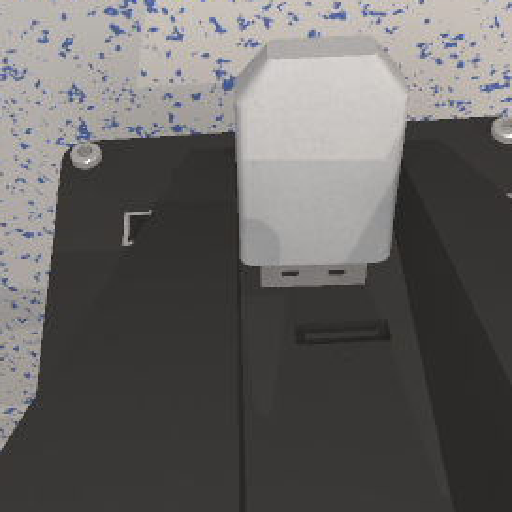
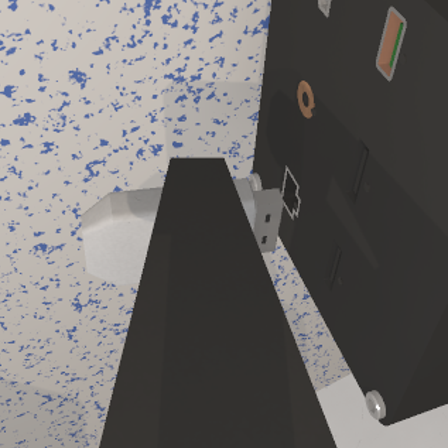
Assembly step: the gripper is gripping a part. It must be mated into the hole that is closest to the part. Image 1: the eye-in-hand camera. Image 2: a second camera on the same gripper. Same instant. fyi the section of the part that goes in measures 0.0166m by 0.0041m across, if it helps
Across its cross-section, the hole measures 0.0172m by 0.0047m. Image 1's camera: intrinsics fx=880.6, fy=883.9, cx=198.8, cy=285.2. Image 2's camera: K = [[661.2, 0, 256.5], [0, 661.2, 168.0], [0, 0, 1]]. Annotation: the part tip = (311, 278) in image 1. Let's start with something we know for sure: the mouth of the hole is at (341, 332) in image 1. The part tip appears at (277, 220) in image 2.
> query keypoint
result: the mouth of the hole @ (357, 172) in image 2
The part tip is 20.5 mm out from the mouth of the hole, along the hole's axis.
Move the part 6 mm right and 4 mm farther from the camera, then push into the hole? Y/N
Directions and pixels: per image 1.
No. Swing the part's tail end 7° closer to the camera, pivoting on its tip. Then make that move, and guide it straight in.

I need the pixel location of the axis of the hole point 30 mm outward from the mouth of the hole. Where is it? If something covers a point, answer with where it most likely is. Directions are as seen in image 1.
(354, 222)

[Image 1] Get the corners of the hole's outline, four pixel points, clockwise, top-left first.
(293, 324), (387, 319), (391, 340), (295, 345)

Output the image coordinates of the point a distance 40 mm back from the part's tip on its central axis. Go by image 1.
(321, 59)

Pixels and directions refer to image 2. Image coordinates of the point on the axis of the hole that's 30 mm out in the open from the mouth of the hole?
(234, 199)

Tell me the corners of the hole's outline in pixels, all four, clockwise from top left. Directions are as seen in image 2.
(359, 137), (369, 150), (354, 205), (345, 191)

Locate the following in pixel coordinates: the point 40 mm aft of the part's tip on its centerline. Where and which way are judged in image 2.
(92, 243)

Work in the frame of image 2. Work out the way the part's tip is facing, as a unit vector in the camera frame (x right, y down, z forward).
[0.96, -0.10, 0.24]

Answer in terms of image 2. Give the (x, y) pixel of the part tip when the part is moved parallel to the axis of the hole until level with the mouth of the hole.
(358, 201)

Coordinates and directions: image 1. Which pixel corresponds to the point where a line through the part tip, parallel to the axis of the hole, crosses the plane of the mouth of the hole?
(307, 348)

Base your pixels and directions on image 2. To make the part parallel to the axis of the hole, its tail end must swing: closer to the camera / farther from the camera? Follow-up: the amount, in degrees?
closer, 4°

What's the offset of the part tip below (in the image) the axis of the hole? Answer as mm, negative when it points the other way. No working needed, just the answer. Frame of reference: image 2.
7

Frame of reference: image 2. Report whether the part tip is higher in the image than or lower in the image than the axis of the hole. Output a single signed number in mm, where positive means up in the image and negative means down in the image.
-7

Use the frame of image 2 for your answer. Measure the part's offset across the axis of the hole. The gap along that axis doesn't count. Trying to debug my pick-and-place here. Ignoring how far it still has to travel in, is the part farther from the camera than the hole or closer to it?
Farther

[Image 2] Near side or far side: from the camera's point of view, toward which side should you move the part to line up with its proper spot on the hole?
Near side
